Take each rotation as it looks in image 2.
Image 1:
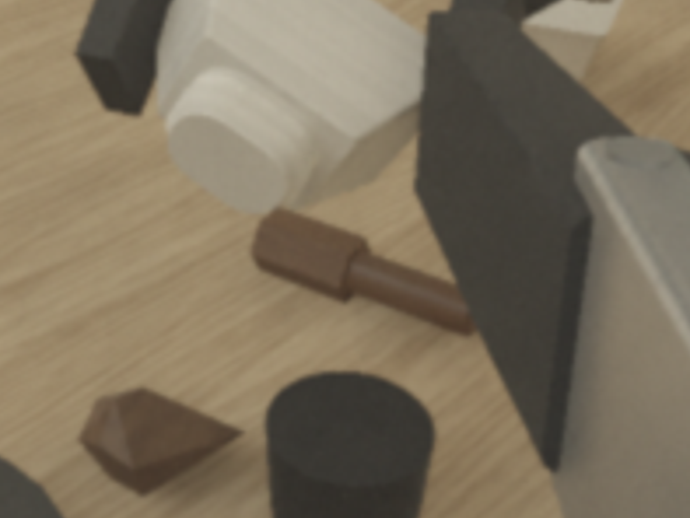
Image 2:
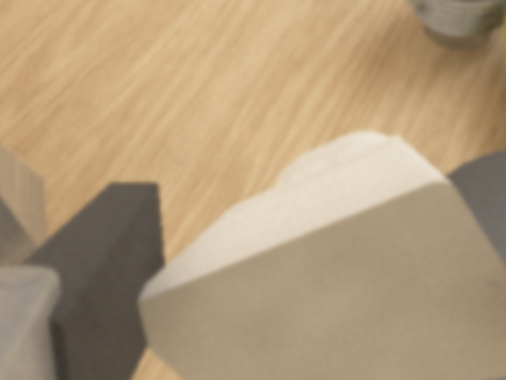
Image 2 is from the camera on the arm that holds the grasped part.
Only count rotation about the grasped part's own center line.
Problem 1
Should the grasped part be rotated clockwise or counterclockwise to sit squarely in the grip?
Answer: clockwise
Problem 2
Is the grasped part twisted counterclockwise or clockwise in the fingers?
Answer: counterclockwise
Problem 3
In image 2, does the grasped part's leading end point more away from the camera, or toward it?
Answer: away
